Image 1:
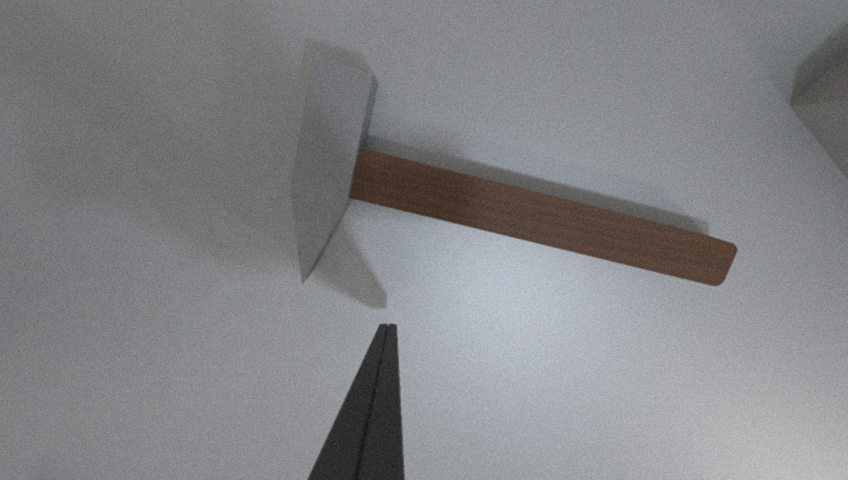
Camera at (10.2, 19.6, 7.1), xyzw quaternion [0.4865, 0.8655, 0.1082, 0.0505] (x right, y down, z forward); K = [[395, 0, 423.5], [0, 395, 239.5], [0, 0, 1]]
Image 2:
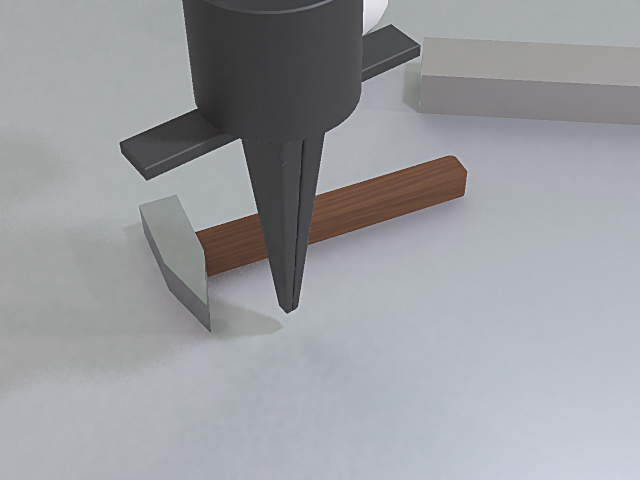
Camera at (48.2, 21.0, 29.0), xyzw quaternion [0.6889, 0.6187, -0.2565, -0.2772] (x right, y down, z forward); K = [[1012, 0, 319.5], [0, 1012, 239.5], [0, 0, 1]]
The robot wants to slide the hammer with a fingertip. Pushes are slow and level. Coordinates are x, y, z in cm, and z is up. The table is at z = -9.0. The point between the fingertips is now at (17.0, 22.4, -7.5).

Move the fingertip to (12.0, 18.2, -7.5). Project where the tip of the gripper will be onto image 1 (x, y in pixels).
(356, 166)

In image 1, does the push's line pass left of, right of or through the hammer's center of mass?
Through it

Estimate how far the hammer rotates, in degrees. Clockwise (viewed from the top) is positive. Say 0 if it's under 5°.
0
